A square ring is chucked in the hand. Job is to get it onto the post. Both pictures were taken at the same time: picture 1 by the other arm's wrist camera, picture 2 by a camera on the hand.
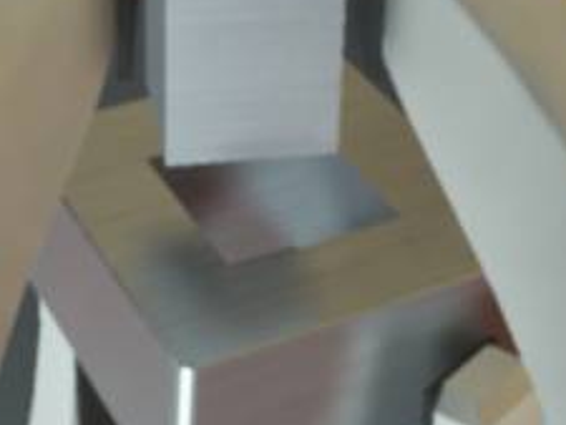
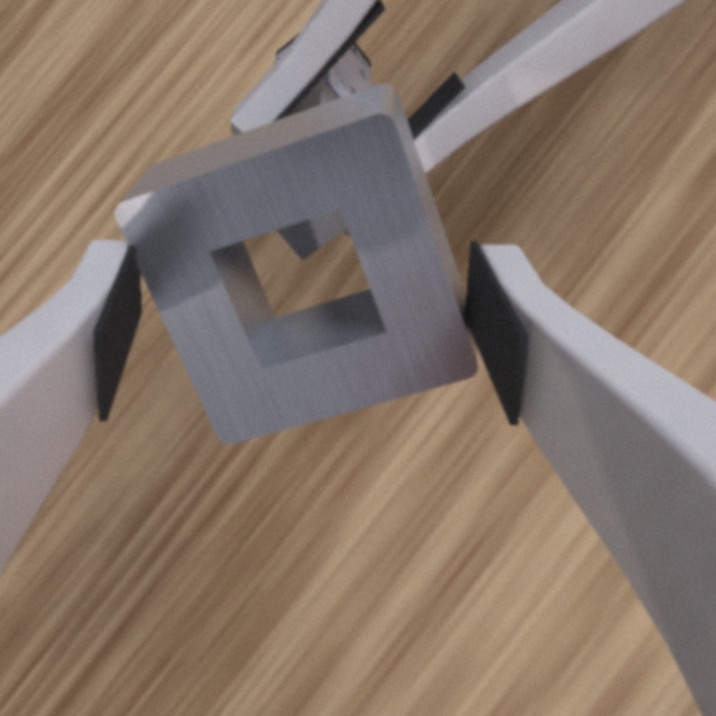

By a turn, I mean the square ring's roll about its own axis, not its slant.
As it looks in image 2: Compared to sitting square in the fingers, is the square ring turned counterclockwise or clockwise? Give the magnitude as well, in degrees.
22 degrees counterclockwise
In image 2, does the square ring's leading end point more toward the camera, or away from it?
Away
